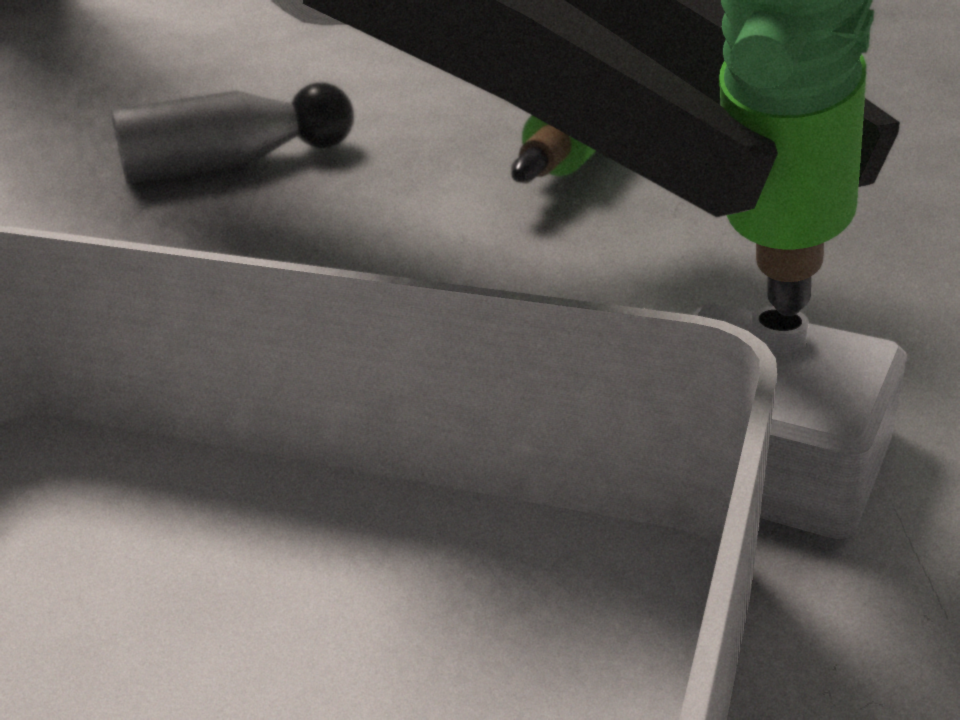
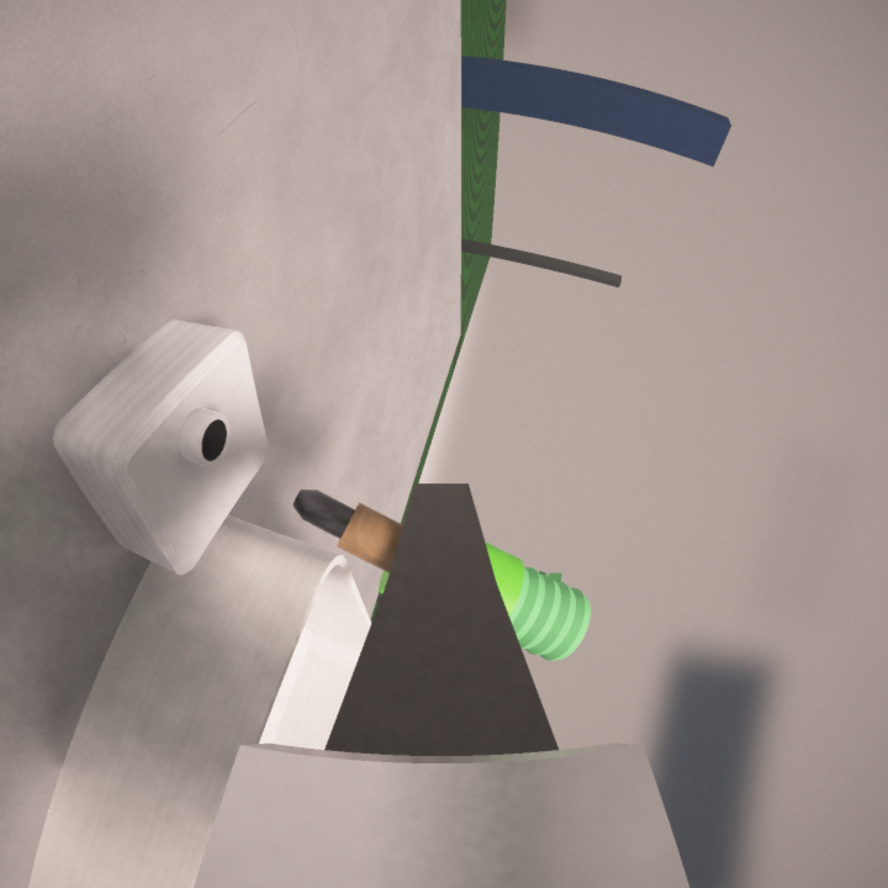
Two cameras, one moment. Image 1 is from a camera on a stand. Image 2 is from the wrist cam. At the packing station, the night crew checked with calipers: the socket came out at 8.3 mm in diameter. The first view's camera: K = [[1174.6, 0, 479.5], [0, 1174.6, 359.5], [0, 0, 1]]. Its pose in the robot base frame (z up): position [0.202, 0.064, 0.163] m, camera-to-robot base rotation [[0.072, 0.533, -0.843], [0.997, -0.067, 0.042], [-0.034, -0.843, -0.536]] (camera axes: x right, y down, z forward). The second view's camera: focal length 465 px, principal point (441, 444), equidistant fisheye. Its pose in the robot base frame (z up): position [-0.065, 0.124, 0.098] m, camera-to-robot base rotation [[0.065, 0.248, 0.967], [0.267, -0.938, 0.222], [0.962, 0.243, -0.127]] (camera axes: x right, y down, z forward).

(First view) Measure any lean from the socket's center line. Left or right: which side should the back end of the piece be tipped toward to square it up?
Right

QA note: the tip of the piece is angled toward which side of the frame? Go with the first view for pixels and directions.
Right

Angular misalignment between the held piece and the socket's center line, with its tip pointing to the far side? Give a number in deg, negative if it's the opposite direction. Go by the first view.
19

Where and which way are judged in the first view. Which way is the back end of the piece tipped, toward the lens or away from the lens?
Toward the lens

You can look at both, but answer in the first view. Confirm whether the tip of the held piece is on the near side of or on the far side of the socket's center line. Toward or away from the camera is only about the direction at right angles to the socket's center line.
near side

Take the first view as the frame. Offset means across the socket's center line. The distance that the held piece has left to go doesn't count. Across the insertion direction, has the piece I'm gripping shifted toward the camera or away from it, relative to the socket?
It has shifted toward the camera.
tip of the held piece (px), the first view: (789, 307)
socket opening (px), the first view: (780, 319)
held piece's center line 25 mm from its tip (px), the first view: (790, 202)
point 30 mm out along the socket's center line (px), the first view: (797, 175)
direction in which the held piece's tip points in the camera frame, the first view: [0.19, 0.63, 0.75]
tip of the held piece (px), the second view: (297, 497)
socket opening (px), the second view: (214, 440)
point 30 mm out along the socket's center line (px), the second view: (355, 483)
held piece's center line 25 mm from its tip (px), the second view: (399, 550)
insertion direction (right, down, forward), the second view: [-0.96, -0.24, 0.13]
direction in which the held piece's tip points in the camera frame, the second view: [-0.88, -0.47, -0.12]
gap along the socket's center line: 13 mm
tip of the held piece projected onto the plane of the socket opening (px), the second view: (246, 480)
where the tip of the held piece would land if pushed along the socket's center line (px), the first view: (781, 370)
